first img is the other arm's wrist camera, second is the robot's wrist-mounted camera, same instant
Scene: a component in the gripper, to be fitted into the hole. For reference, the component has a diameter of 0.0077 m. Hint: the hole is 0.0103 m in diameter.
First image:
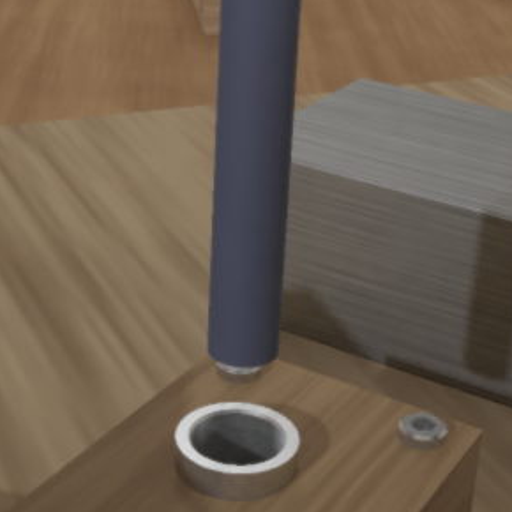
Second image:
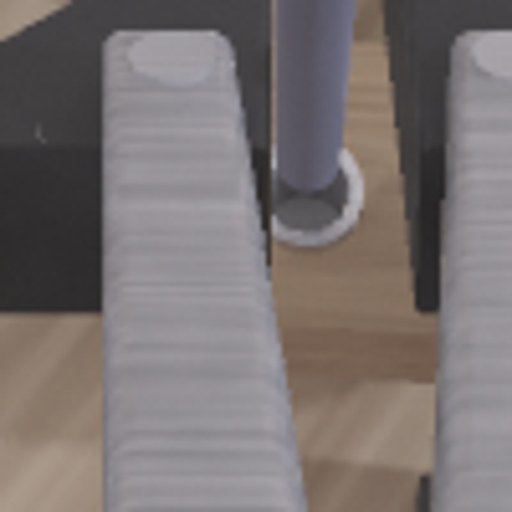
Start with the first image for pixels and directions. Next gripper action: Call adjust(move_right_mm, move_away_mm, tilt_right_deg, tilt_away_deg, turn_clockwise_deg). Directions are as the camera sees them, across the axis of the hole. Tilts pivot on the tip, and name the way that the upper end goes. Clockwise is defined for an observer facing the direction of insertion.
adjust(-0.1, -0.1, 0, 0, 0)
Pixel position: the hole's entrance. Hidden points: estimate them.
(237, 436)
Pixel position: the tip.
(243, 349)
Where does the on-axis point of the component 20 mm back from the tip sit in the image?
(251, 176)
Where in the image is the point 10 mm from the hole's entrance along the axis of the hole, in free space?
(241, 357)
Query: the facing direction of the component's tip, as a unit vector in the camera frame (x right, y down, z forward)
[-0.05, 0.92, 0.39]
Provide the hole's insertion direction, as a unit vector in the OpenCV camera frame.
[-0.05, 0.92, 0.39]
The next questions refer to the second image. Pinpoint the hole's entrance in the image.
(307, 189)
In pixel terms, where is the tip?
(307, 158)
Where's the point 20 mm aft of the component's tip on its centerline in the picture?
(310, 97)
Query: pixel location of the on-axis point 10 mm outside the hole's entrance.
(308, 161)
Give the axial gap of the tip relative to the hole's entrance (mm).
11.0
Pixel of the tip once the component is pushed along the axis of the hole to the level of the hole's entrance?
(306, 188)
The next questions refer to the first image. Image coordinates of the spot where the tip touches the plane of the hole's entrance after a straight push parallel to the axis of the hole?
(238, 436)
